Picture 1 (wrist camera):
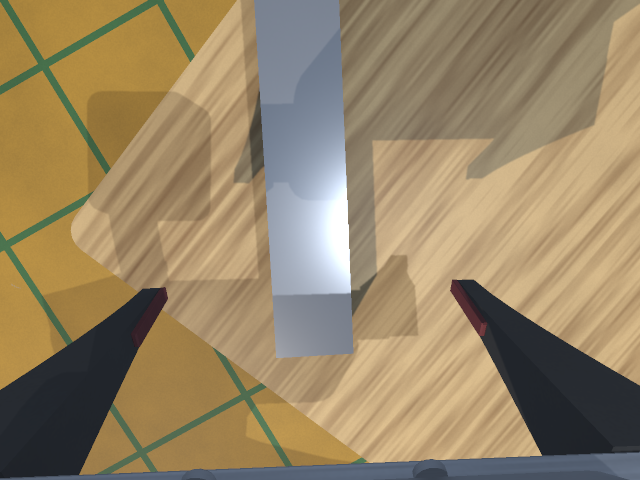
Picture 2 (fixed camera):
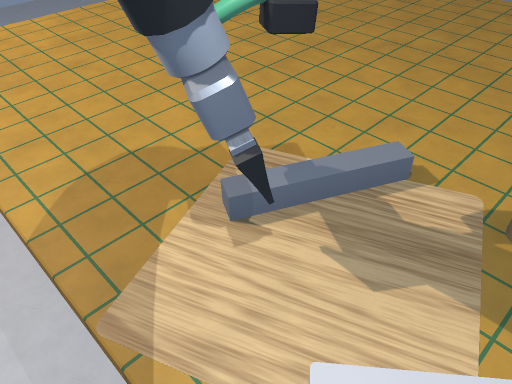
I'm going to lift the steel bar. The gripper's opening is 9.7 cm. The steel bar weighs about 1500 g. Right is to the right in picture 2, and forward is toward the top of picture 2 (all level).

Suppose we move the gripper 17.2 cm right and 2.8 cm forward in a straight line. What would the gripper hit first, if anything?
Nothing
